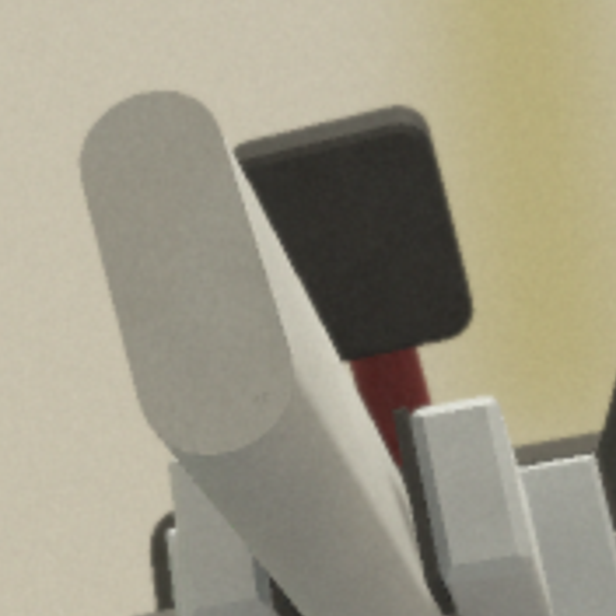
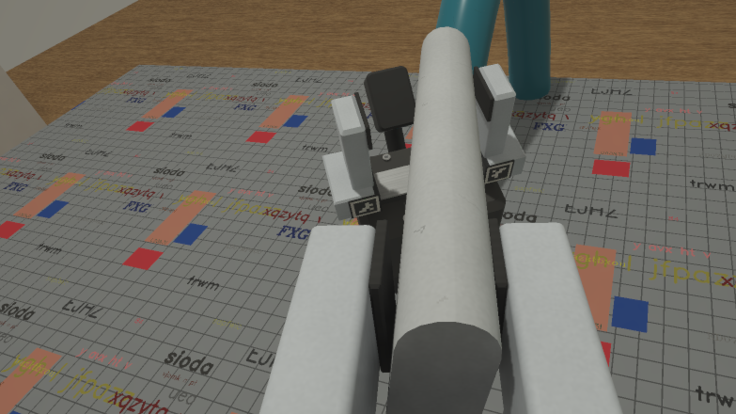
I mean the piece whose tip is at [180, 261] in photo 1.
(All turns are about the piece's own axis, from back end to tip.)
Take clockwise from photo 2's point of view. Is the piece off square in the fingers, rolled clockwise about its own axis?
Yes
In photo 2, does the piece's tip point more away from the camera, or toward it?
Away
